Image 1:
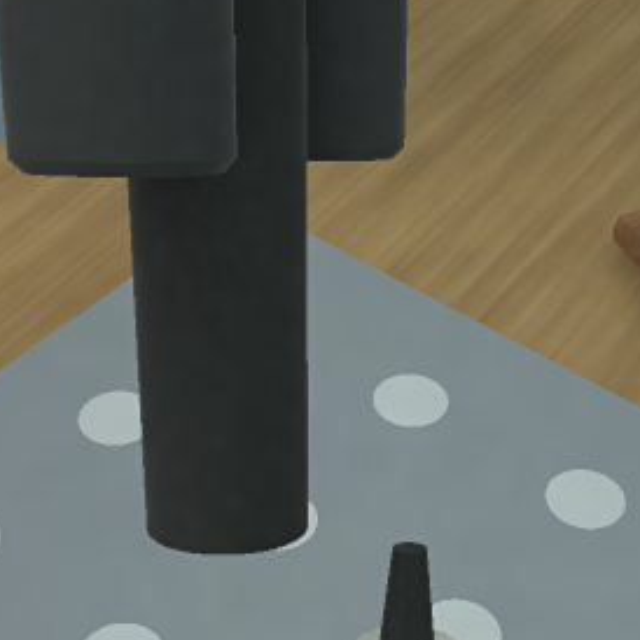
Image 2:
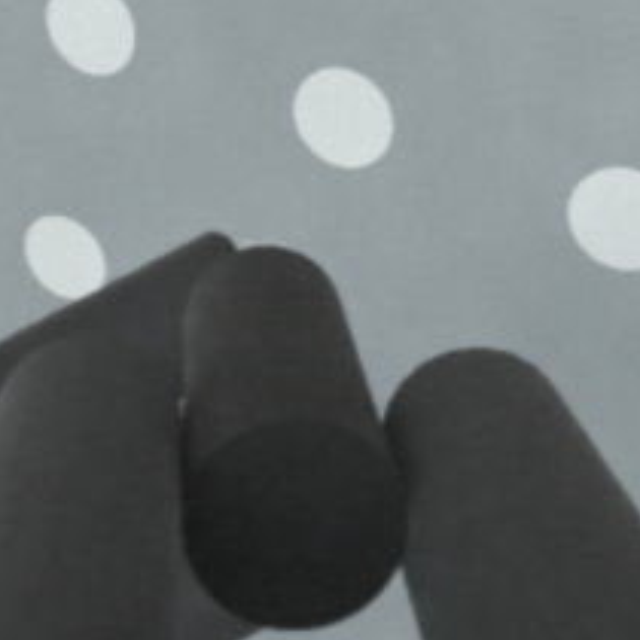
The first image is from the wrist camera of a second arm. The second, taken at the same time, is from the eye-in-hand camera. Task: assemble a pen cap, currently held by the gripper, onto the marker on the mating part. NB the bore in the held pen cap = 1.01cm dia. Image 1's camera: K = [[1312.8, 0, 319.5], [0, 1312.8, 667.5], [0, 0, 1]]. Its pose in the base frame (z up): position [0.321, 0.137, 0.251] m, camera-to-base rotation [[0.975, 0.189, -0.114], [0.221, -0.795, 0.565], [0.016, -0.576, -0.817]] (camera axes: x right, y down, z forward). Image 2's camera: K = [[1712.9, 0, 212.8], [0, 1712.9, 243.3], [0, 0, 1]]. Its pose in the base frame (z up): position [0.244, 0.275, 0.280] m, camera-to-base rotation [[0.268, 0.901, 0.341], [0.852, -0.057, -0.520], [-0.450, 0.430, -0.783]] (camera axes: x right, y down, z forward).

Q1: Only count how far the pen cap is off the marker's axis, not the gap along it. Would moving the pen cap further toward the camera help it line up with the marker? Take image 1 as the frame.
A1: Yes
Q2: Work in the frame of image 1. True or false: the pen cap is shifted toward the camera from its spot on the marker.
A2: False
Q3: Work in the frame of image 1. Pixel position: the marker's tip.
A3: (409, 547)
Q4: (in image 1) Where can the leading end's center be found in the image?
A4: (227, 530)
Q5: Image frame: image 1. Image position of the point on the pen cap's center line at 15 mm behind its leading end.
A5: (222, 343)
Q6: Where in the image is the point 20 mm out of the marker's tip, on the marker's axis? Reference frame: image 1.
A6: (417, 285)
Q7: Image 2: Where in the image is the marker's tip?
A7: (297, 489)
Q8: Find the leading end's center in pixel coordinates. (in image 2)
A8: (264, 321)
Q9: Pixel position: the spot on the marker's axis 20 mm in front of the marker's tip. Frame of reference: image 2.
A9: (313, 588)
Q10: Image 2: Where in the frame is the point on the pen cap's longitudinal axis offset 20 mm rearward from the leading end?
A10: (275, 396)
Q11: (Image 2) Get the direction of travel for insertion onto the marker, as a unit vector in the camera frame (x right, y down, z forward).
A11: [-0.01, -0.22, 0.97]
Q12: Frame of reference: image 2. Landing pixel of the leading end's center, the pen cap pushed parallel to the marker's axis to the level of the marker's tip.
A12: (264, 320)
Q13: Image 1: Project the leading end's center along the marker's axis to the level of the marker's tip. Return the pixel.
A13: (227, 532)
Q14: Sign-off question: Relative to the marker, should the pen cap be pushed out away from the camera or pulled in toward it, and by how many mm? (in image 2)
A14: Out away from the camera, 15.1 mm
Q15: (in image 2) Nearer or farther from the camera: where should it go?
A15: farther
